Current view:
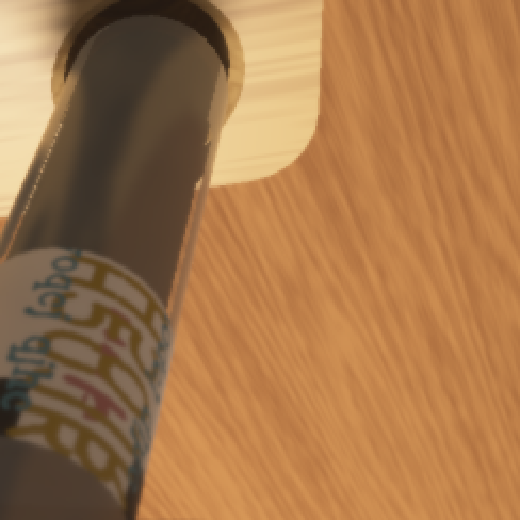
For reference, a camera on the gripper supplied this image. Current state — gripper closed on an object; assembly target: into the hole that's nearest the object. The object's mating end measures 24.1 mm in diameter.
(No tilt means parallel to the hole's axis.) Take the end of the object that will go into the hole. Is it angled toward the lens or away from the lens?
Away from the lens

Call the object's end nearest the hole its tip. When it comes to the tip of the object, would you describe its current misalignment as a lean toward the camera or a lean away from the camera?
Away

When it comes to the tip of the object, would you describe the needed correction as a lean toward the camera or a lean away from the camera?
Toward

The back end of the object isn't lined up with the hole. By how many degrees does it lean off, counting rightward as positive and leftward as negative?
-12°
